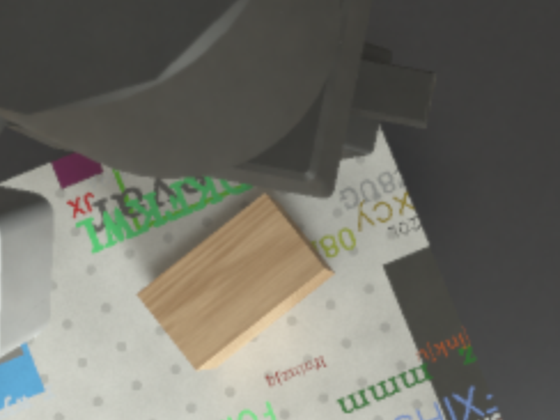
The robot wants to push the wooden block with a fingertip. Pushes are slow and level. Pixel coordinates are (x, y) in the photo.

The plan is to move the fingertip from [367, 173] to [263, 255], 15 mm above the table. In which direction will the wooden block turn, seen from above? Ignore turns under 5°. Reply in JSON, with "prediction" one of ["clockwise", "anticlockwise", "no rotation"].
{"prediction": "no rotation"}
